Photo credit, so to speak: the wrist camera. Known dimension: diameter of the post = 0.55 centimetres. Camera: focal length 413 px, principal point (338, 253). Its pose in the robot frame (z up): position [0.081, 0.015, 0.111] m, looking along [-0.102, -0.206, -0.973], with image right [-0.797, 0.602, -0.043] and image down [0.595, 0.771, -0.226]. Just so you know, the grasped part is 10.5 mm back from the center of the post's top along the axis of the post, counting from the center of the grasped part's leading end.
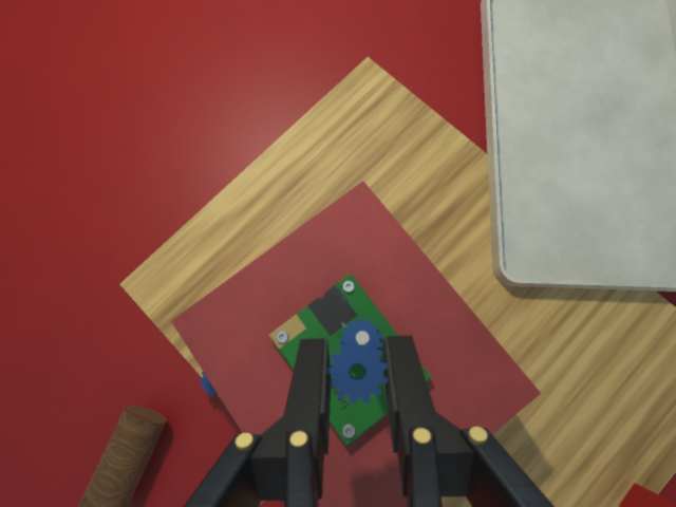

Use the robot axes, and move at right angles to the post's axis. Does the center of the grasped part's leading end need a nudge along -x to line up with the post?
Yes
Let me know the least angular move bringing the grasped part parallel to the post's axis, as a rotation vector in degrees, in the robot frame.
[1, 0, 0]
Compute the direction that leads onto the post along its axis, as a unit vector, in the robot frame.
[0.00, 0.00, -1.00]
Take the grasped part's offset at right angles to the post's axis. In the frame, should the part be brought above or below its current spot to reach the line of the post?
Above
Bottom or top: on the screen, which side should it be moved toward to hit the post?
top
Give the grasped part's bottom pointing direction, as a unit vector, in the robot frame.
[0.00, -0.01, -1.00]
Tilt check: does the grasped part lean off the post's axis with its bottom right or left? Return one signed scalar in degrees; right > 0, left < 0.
-1
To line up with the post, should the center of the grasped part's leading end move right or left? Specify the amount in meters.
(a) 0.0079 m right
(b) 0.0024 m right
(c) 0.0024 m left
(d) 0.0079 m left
b
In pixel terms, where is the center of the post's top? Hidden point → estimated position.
(362, 337)
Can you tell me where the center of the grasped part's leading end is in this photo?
(357, 369)
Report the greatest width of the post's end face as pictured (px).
14 px
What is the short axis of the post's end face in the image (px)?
13 px
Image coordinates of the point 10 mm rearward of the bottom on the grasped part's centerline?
(357, 371)
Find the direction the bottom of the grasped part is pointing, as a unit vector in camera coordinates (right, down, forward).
[0.03, 0.22, 0.97]
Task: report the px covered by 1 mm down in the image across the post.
2.5
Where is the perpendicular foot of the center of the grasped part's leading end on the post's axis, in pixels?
(362, 337)
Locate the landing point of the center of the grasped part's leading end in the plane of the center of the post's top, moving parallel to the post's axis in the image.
(357, 368)
